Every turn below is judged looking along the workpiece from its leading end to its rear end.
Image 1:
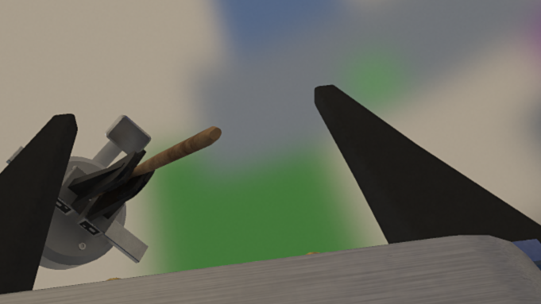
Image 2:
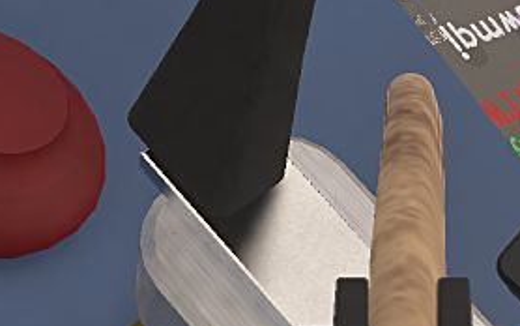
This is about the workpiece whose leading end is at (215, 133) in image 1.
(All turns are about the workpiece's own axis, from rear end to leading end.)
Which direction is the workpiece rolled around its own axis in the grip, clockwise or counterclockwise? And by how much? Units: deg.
16° clockwise

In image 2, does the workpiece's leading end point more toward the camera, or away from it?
Away

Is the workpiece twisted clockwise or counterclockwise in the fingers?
Clockwise
